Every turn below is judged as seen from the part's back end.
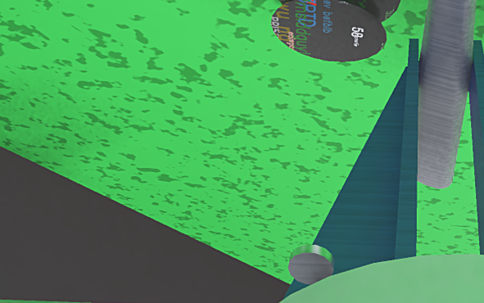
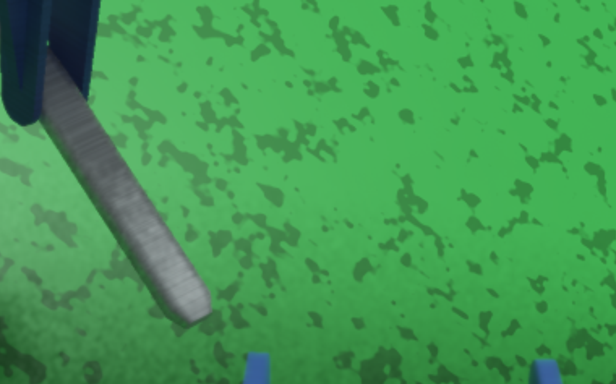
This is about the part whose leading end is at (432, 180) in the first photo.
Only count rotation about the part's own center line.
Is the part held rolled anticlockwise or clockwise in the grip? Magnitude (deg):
Clockwise, 16°

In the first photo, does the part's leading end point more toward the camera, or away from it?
Away
